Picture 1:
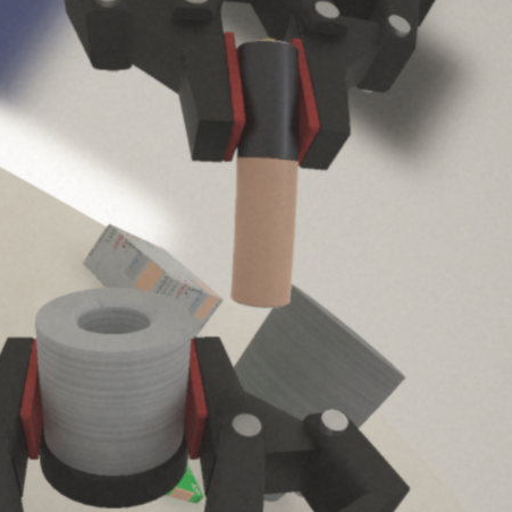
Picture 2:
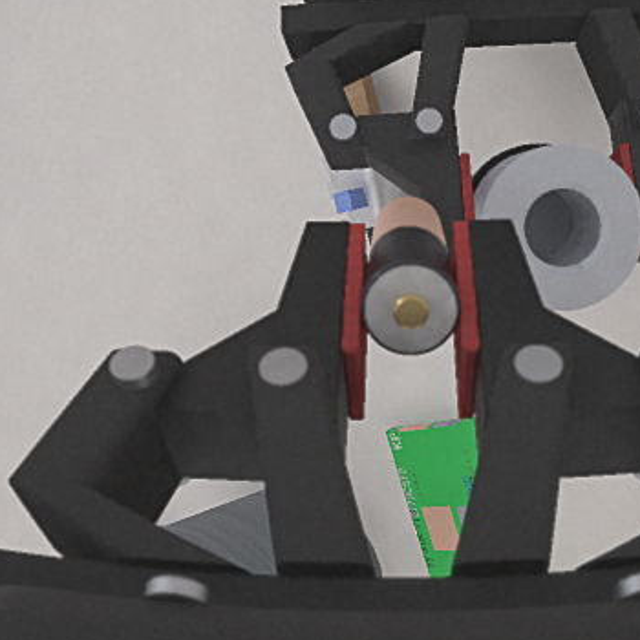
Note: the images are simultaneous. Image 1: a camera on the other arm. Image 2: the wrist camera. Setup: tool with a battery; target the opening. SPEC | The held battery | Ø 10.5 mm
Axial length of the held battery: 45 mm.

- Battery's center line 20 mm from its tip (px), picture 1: [266, 185]
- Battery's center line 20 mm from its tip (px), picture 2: [408, 258]
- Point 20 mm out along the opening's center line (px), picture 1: [113, 202]
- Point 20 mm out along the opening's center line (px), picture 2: [592, 235]
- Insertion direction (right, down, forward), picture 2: [0.00, 0.01, 1.00]
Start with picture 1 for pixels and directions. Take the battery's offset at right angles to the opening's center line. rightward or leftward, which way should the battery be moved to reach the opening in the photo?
leftward
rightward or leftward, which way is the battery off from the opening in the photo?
rightward
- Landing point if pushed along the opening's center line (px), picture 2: [407, 228]
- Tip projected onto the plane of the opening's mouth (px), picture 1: [257, 318]
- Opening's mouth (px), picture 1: [113, 315]
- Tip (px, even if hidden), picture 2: [407, 229]
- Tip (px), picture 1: [259, 301]
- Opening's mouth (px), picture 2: [564, 228]
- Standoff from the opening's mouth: 3 mm
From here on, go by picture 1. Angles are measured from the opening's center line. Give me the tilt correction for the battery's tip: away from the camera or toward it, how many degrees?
Away from the camera, 8°
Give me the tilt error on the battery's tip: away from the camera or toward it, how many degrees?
Toward the camera, 8°
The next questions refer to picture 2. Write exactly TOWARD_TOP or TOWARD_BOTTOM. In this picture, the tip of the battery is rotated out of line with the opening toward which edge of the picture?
TOWARD_TOP
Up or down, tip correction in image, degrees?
Down 8°
